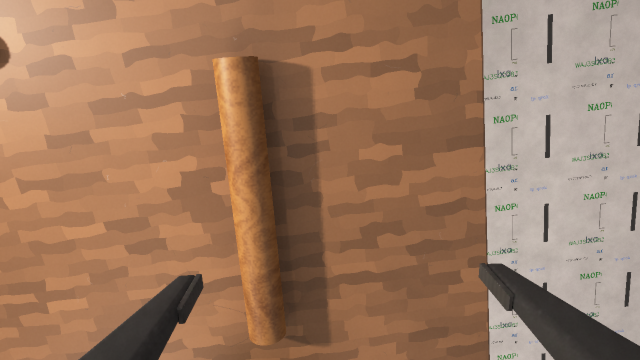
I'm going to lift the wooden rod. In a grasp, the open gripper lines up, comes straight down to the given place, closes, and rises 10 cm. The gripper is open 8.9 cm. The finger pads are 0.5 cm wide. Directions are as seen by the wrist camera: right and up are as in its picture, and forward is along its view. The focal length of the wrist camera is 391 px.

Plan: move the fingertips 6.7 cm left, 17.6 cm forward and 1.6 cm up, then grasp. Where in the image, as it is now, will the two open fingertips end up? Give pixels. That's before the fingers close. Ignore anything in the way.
(184, 201) and (299, 197)

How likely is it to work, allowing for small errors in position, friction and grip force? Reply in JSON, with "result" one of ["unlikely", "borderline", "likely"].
{"result": "likely"}
